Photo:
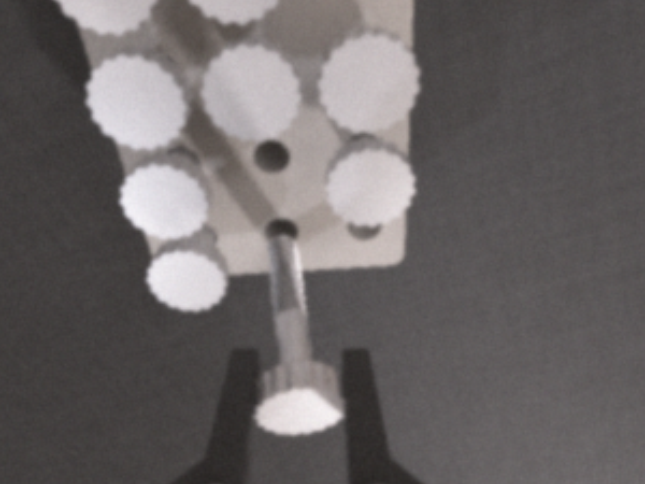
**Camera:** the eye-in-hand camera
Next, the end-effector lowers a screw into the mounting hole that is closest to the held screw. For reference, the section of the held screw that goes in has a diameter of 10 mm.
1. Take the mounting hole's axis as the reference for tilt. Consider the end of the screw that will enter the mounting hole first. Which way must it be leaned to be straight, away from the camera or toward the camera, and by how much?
Away from the camera, 8°

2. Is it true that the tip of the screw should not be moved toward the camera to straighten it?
Yes

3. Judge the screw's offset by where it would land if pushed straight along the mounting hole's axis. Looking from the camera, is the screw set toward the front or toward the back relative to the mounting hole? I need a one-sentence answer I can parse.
It is set toward the back.

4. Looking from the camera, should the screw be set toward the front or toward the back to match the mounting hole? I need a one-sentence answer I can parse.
It should be set toward the front.

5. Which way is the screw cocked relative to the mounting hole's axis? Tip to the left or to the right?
Left

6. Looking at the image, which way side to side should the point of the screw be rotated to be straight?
Right
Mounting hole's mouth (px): (281, 231)
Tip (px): (281, 245)
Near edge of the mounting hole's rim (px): (282, 217)
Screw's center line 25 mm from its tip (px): (288, 302)
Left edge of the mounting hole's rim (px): (264, 230)
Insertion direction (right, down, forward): [0.01, -0.58, 0.81]
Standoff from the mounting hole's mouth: 2 mm
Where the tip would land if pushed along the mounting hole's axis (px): (282, 242)
